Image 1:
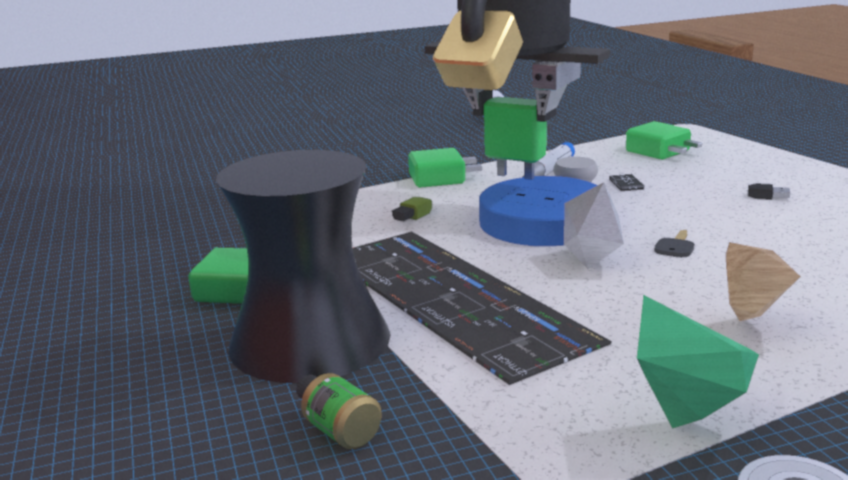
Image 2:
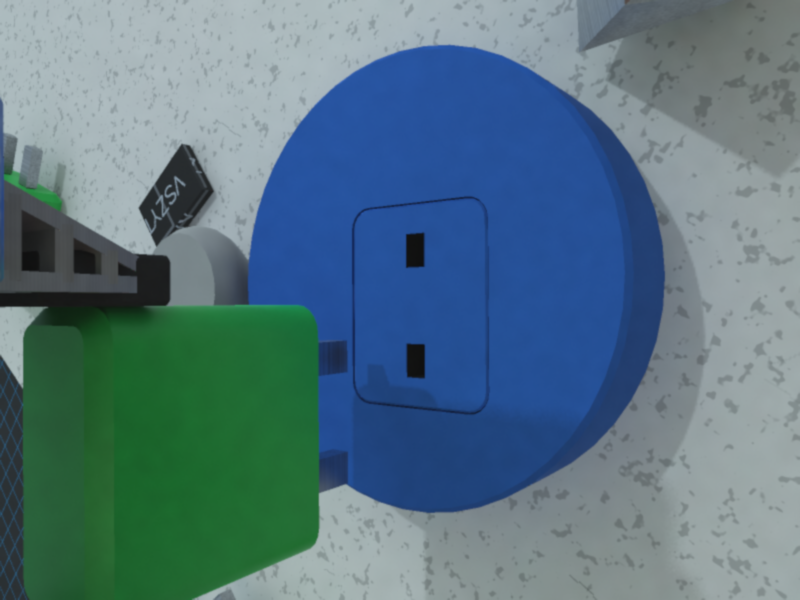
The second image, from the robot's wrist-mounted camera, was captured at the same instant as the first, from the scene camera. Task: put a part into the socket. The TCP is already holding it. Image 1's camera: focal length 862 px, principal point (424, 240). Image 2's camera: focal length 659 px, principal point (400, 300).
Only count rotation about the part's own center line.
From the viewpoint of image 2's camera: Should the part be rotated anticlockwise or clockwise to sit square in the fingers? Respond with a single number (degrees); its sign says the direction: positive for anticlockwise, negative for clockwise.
0
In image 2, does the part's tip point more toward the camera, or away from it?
Away
